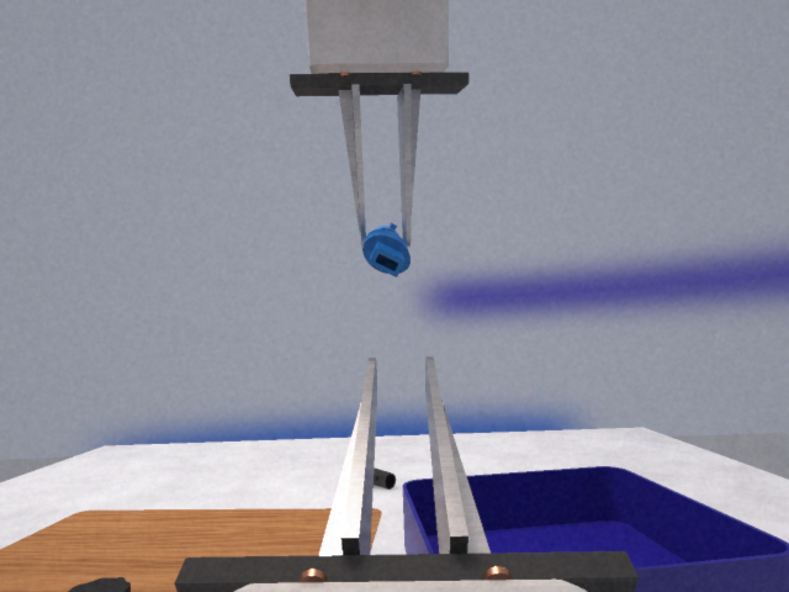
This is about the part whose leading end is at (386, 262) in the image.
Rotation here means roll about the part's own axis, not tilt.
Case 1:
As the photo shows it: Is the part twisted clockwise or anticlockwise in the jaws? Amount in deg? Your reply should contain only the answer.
Clockwise, 29°
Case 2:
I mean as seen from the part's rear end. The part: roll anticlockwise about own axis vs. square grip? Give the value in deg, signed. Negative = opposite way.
29
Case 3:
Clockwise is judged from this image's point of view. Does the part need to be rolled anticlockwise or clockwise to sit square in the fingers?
Anticlockwise
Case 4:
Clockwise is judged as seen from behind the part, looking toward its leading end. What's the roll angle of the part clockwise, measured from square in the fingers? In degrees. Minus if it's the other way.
-29
